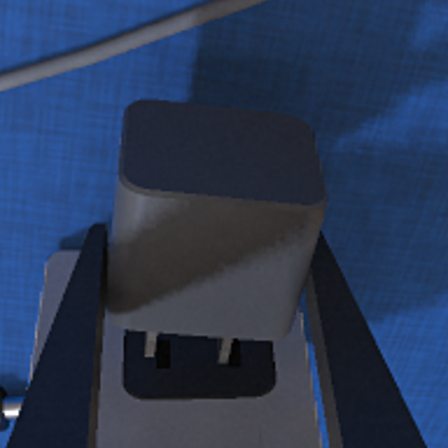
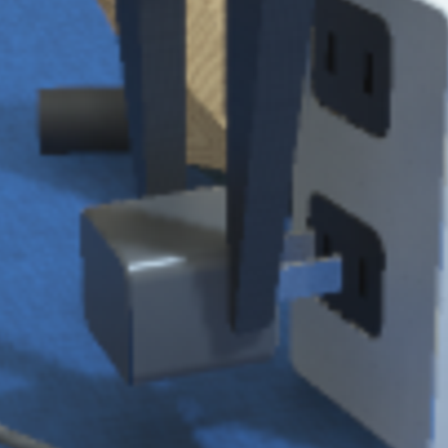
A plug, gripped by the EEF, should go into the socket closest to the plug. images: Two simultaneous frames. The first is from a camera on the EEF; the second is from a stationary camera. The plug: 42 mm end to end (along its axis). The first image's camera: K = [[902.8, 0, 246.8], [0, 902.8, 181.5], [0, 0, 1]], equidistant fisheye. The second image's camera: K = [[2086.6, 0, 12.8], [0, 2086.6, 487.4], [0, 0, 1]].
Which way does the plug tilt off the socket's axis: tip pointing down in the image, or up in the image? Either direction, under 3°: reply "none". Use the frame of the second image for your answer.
Down

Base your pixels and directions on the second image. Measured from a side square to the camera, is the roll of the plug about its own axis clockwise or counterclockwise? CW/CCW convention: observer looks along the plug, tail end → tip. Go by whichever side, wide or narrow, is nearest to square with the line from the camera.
Clockwise

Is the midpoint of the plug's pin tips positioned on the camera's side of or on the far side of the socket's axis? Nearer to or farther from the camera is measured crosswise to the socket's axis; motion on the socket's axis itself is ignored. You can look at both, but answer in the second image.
Camera's side

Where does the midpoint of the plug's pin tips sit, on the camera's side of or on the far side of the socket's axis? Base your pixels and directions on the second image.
Camera's side

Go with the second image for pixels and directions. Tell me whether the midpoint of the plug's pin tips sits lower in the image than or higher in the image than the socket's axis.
Higher

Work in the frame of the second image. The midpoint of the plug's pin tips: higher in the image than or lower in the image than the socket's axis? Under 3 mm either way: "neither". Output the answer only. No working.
neither

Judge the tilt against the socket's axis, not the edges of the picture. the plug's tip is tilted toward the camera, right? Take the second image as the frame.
yes

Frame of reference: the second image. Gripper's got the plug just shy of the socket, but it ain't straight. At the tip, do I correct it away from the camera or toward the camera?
Away
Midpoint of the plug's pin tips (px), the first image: [185, 348]
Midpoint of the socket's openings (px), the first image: [198, 353]
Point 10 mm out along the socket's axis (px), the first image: [198, 314]
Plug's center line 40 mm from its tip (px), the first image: [220, 160]
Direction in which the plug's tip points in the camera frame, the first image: [-0.17, 0.80, 0.57]
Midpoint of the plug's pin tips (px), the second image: [328, 259]
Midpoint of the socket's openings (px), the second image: [344, 265]
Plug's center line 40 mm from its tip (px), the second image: [115, 294]
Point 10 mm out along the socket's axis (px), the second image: [296, 276]
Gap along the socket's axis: 4.8 mm
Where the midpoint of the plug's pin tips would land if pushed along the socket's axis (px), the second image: [351, 253]
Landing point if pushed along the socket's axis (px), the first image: [186, 366]
